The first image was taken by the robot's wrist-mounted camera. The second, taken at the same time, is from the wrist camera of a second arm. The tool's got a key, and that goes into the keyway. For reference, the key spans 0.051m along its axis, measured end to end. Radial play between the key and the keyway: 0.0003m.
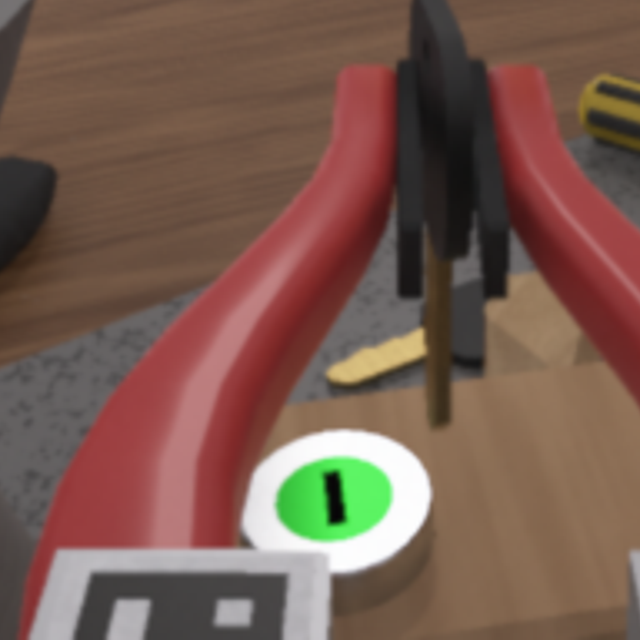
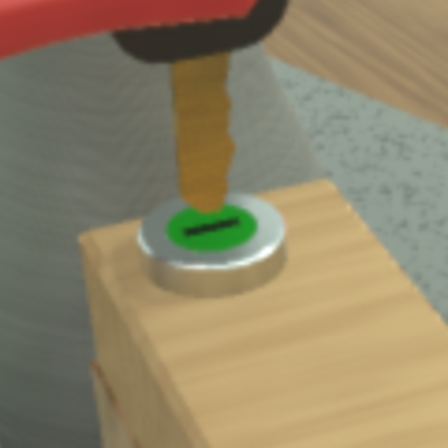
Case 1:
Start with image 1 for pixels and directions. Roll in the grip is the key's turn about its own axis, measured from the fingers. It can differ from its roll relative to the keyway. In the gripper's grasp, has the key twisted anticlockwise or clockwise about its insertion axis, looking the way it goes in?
Anticlockwise
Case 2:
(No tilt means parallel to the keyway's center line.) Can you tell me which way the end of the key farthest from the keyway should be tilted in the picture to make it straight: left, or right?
Left
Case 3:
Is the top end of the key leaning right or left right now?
Right
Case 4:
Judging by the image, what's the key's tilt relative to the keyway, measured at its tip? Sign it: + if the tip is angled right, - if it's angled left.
-3.7°
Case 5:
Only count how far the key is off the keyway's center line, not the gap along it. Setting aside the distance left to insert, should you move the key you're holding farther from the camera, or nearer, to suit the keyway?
Farther
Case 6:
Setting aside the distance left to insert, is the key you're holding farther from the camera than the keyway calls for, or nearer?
Nearer
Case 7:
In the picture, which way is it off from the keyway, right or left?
right
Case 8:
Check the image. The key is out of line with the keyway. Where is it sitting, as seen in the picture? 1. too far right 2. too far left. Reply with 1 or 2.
1
